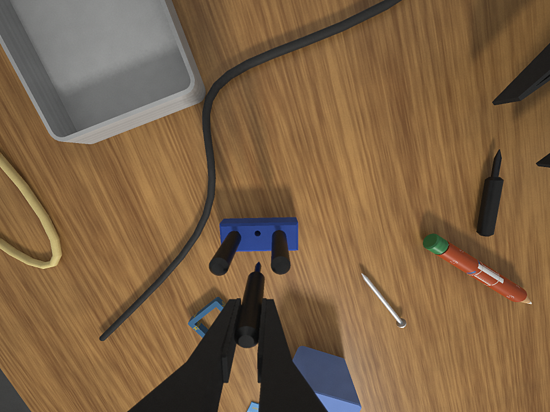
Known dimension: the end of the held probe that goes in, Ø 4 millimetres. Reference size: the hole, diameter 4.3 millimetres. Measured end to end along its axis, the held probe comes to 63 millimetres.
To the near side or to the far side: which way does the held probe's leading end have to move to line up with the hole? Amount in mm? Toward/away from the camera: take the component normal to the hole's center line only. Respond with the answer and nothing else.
near side, 13.9 mm
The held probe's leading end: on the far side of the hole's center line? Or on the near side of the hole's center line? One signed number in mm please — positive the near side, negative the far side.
-13.9
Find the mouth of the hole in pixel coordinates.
(257, 233)
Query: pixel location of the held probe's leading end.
(258, 261)
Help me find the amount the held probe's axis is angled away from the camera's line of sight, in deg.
27°
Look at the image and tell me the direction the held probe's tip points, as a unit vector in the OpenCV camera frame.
[0.00, -0.20, 0.98]
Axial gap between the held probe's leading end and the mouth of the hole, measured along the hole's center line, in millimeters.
14.2 mm
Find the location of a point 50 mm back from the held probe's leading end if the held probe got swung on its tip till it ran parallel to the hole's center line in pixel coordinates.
(250, 315)
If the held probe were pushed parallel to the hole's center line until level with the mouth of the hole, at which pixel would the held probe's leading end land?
(260, 252)
